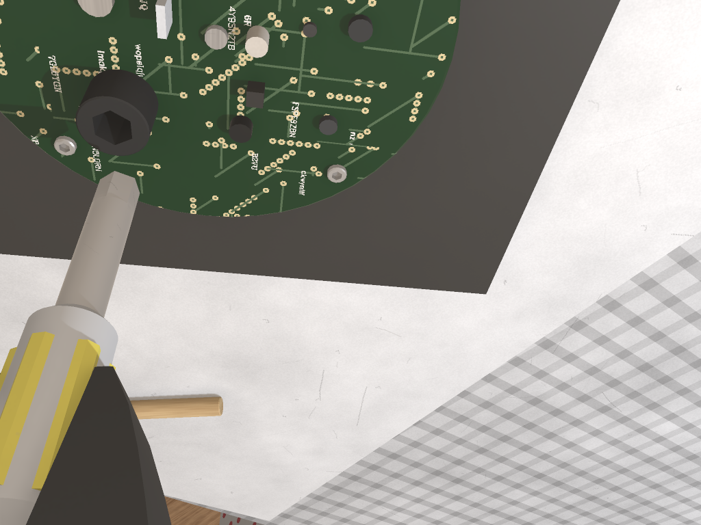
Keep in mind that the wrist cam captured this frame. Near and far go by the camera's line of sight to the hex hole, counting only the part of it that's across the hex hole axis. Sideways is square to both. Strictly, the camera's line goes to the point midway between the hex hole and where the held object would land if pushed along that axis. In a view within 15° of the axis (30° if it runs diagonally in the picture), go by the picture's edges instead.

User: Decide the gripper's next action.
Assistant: Twist the held hex driver 10° clockwise, as seen from its rear end. Move the held hex driver 6 mm to the left and 7 mm toward the viewer. Then guide it straight in.
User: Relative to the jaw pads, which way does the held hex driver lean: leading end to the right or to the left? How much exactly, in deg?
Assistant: 1° left
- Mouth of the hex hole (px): (112, 128)
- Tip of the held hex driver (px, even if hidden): (120, 184)
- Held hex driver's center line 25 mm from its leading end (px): (97, 256)
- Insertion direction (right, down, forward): [-0.02, -0.73, 0.69]
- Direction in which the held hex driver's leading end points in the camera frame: [-0.03, -0.73, 0.69]
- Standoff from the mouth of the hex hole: 11 mm
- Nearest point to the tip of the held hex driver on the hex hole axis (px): (101, 155)
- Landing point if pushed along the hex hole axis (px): (130, 156)
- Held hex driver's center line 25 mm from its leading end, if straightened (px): (96, 256)
